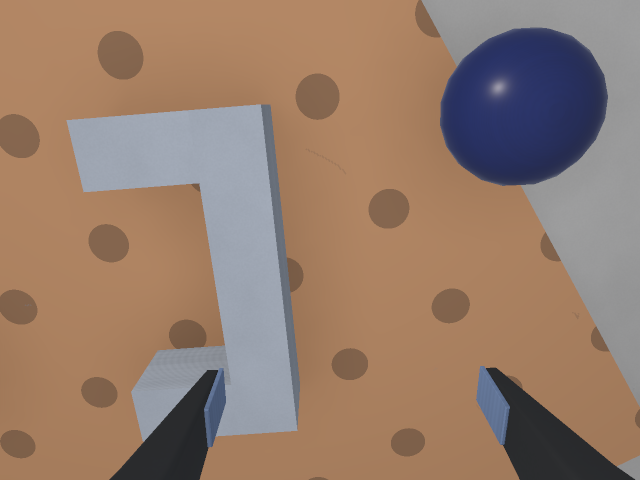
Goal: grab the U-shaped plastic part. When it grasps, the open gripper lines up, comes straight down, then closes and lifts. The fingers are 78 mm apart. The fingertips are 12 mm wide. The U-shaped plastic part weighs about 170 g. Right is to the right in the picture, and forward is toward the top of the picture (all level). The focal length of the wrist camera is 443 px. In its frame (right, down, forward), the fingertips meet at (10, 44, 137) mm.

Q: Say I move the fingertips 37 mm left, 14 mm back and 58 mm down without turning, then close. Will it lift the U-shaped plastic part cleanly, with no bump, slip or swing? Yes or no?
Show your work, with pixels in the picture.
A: Open fingertips: (169, 333) and (345, 331)
Their height above the table: 19 mm
Way in: clear.
The fingers overlap it by 14 mm from their tips.
Width at the pads: 26 mm
Once gripped, the pads press on it head-on.
Weight: about 170 g
Center of mass: (224, 275), 30 mm horizontally from the middle of where it's gripped
The pads can hold that.
Answer: Yes

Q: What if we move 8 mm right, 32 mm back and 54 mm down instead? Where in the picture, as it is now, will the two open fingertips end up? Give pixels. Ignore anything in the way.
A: (271, 372) and (446, 371)

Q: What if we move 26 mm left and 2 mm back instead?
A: (142, 391) and (394, 389)
